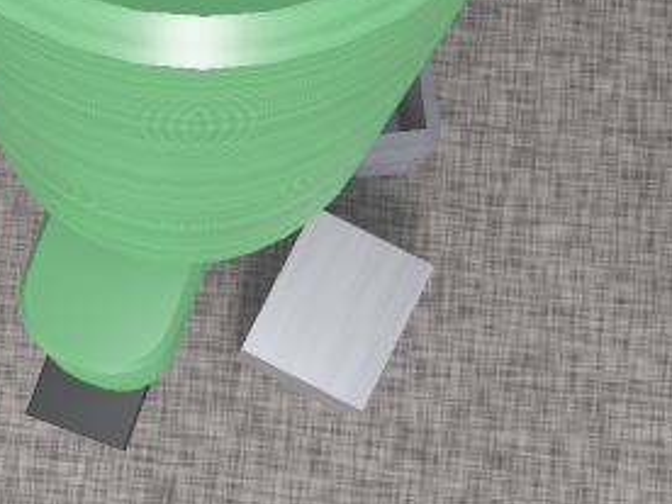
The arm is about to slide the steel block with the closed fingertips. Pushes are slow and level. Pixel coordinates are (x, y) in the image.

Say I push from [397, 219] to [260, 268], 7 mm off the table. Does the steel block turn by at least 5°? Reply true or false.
true
